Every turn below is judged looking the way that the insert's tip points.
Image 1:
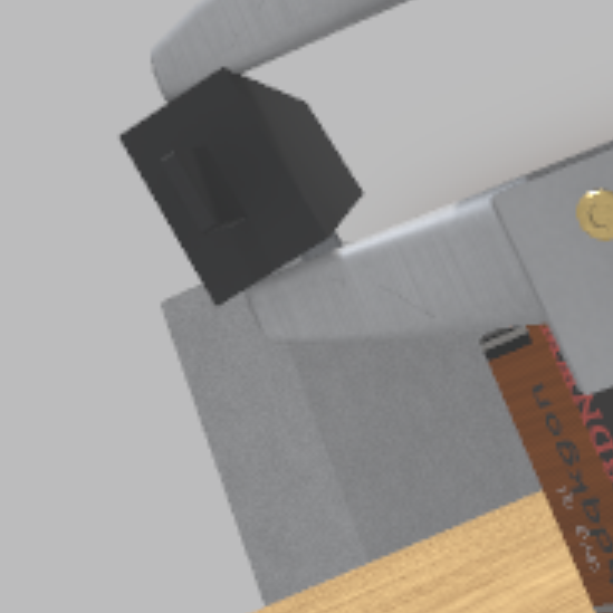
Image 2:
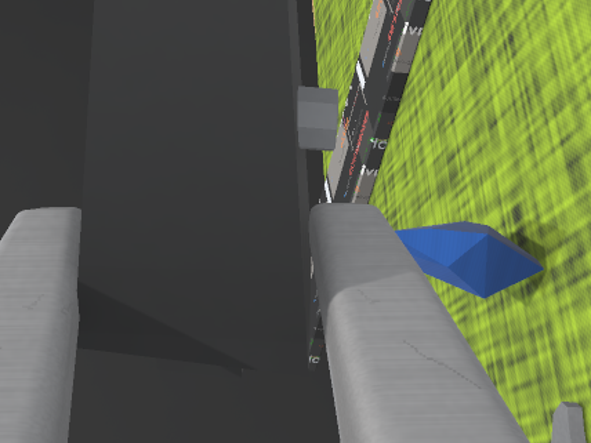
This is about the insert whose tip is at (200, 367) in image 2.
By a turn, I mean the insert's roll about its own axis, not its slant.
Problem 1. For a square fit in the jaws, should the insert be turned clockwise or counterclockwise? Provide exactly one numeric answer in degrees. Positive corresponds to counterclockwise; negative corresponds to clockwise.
9
